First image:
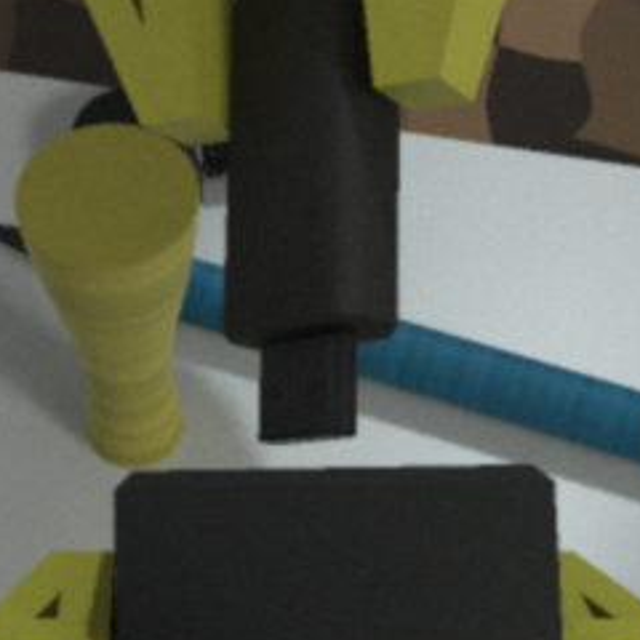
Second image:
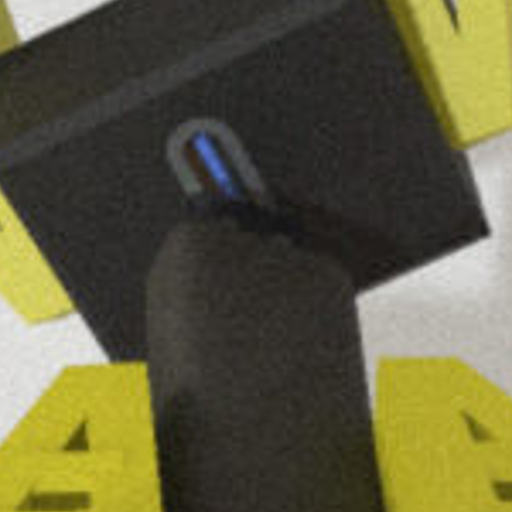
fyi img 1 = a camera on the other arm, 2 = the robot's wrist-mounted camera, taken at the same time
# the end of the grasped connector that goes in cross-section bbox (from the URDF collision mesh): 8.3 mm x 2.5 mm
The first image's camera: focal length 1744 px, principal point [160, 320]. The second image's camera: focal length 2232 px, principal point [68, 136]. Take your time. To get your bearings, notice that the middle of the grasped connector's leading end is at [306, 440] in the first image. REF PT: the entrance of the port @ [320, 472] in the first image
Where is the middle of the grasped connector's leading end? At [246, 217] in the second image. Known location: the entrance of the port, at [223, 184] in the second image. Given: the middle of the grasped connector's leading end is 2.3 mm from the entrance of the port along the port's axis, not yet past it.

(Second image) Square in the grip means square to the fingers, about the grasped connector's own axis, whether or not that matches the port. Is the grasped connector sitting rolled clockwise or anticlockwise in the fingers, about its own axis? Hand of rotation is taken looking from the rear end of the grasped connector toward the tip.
clockwise

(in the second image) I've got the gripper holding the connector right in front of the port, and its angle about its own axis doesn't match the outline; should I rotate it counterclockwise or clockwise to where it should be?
Rotate it 40° clockwise.

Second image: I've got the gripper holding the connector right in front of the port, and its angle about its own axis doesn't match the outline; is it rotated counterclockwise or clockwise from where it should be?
It's rotated 40° counterclockwise from where it should be.

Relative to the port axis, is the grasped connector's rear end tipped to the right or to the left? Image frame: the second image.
left

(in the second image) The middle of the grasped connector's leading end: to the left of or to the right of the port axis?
right

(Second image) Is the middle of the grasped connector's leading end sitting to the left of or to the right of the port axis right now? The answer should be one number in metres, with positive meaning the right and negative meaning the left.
0.0013

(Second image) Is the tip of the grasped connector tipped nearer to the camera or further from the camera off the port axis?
nearer

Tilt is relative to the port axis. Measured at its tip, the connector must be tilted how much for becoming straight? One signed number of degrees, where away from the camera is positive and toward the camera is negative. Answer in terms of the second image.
+5°

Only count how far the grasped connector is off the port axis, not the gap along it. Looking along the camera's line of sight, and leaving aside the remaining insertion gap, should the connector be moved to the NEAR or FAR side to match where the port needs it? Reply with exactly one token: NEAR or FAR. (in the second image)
NEAR

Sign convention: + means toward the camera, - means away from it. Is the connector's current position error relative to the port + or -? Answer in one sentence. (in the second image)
The error is -.
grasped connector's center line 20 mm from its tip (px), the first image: [311, 157]
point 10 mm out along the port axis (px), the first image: [316, 324]
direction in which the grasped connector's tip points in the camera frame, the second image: [0.03, -0.54, 0.84]
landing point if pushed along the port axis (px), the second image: [244, 200]
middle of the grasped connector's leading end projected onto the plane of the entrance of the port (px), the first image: [307, 474]

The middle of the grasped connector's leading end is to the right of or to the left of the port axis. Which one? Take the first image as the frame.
left
